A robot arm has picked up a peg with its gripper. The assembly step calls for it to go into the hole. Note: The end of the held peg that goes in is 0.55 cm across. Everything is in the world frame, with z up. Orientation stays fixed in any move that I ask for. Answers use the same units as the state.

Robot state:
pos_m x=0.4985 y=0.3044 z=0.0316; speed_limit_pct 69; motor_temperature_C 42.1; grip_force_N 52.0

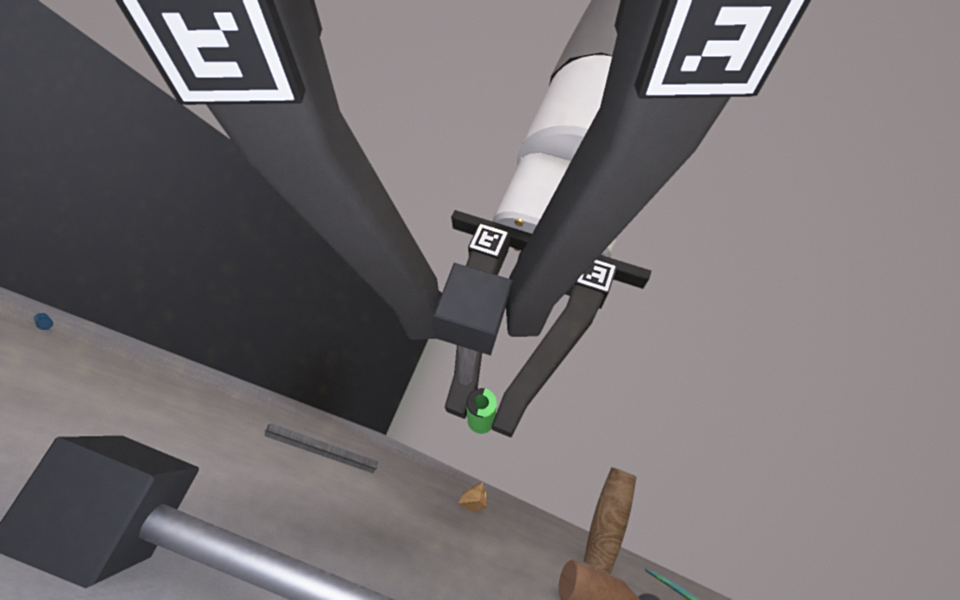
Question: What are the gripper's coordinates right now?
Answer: x=0.4985 y=0.3044 z=0.0316
